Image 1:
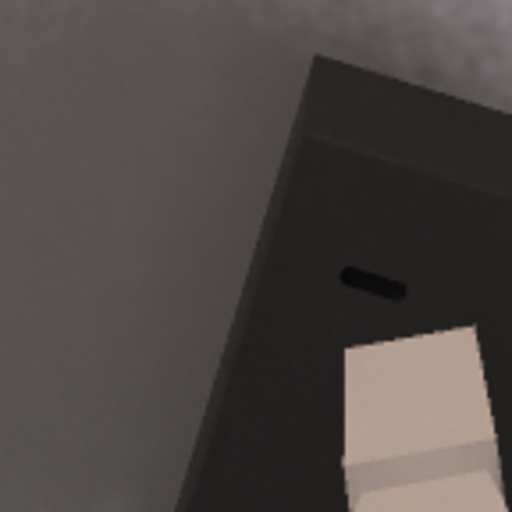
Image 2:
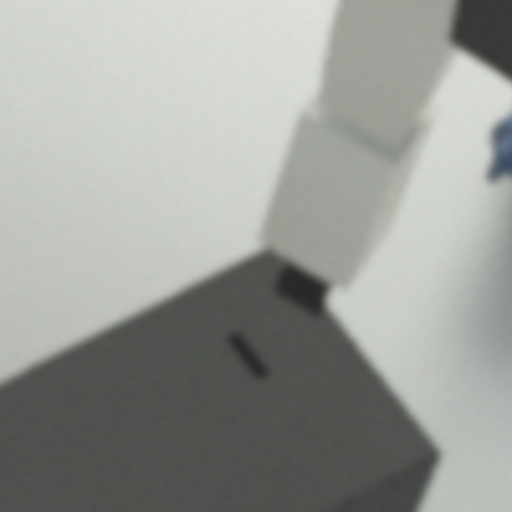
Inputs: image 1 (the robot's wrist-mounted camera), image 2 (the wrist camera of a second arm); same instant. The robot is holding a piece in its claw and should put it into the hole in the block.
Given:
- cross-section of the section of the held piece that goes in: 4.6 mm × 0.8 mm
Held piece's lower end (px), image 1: [413, 340]
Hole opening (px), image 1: [373, 284]
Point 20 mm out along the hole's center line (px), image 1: [370, 401]
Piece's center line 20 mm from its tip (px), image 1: [424, 463]
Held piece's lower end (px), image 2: [298, 301]
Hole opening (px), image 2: [248, 356]
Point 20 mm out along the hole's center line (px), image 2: [281, 233]
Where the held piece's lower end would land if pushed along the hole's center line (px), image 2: [277, 371]
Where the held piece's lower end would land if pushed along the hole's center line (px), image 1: [411, 276]

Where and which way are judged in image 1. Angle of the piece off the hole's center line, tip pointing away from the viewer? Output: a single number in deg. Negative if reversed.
3

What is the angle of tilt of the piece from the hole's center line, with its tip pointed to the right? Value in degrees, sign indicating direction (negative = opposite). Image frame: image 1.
-1

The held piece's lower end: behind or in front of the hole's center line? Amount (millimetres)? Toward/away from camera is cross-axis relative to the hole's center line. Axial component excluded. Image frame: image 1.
0 mm

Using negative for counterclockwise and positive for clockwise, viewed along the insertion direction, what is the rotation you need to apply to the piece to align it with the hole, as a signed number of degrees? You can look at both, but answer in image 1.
+26°

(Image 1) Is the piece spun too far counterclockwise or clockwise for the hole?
Counterclockwise

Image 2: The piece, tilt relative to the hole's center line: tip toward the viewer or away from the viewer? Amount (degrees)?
Toward, 2°

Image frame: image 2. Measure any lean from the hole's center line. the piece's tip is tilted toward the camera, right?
yes
